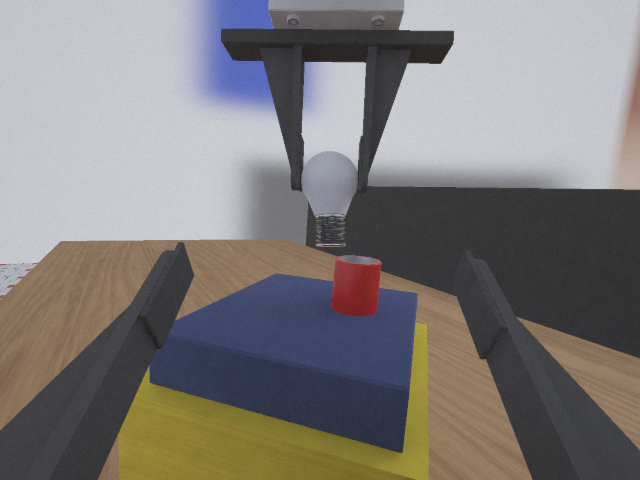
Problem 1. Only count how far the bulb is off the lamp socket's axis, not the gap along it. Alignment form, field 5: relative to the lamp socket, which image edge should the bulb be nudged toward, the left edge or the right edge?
Right edge
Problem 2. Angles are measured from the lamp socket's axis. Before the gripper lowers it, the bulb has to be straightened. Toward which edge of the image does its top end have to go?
Right
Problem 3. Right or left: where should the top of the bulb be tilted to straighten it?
right
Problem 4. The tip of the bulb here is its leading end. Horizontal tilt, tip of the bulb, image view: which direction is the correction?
Left
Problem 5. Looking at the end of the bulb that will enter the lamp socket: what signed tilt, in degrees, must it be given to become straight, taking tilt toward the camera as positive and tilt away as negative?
-11°
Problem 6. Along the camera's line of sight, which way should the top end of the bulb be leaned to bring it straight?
Toward the camera
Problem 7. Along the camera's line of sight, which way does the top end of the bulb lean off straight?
Away from the camera
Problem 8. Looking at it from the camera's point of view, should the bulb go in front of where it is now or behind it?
front
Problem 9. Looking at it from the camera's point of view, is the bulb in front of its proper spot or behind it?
behind
